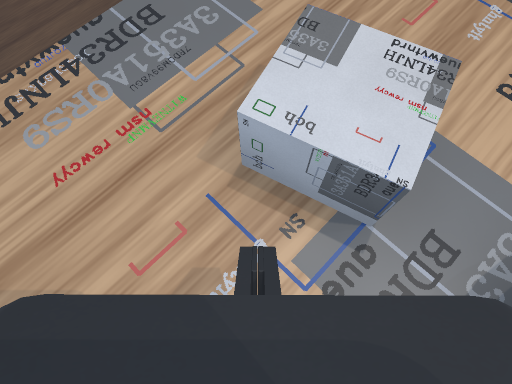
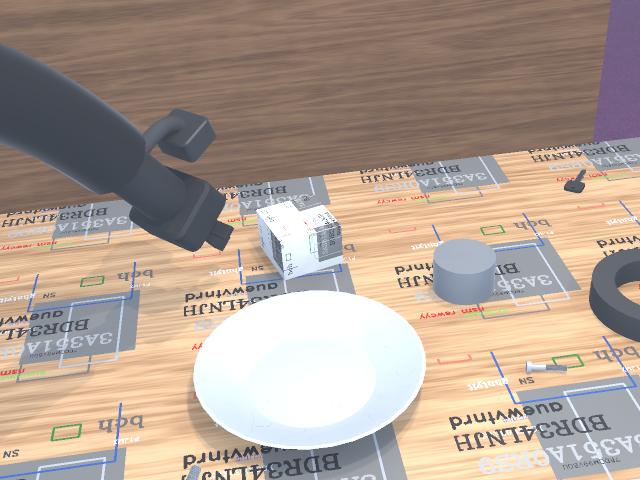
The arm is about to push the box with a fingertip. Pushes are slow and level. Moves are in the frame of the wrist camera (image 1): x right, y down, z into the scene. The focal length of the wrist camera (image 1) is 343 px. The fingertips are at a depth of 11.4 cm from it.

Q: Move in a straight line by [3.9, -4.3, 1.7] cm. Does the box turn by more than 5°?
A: Yes.
